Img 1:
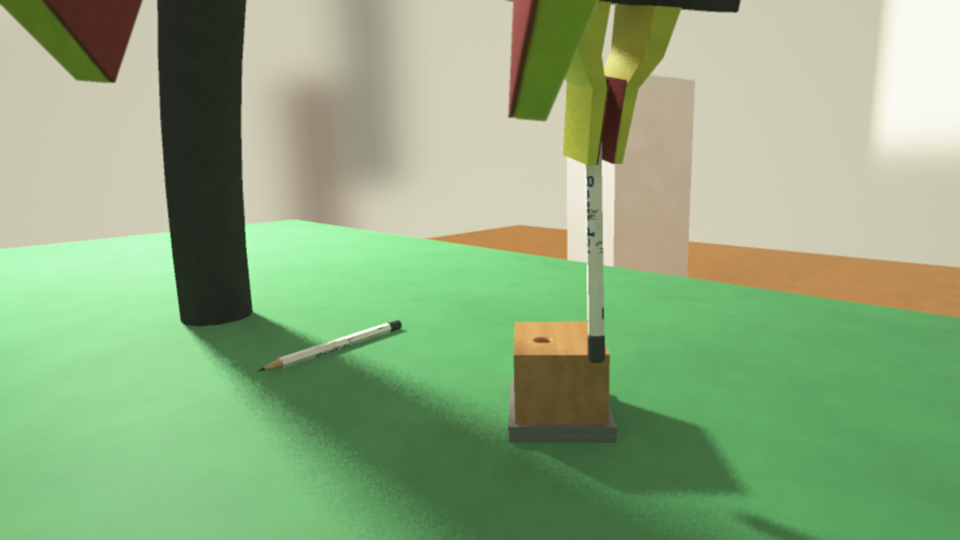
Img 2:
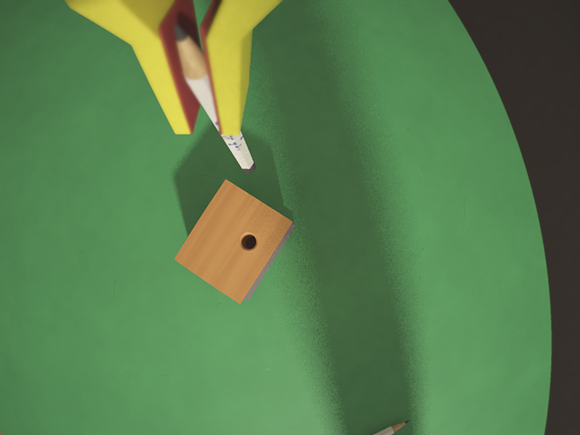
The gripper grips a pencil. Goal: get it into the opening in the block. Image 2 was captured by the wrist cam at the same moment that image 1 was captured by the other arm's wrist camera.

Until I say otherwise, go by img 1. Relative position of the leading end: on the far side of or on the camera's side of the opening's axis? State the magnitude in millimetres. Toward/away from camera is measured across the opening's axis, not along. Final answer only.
camera's side, 30.0 mm
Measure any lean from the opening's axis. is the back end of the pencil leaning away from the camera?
yes
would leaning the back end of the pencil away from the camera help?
no
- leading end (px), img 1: x=596, y=361
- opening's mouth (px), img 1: x=542, y=339
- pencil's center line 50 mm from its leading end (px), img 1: x=594, y=237
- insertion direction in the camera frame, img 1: [0.03, 0.98, 0.20]
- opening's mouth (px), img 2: x=248, y=241
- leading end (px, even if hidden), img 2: x=248, y=167
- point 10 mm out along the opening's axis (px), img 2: x=246, y=240
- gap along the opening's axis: 1.3 mm
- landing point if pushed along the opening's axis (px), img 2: x=249, y=168
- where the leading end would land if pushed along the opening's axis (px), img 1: x=596, y=364
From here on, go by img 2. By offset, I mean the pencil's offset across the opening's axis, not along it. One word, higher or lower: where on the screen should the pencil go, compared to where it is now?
lower
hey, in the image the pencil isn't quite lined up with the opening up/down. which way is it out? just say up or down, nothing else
up
